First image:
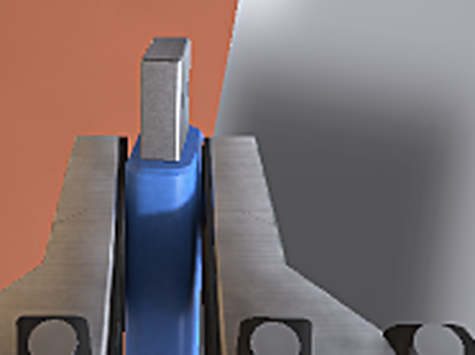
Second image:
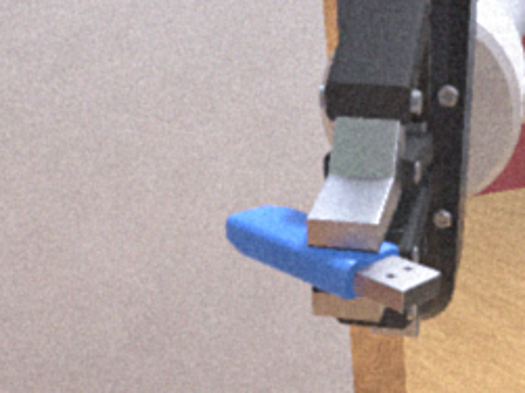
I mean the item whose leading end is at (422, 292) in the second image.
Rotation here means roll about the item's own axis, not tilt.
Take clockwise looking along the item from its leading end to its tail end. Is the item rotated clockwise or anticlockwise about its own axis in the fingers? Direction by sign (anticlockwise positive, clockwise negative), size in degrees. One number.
-7
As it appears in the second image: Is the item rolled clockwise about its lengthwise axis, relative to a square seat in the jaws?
Yes
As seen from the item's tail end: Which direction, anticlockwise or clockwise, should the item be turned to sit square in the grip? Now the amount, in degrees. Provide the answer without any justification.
7° clockwise
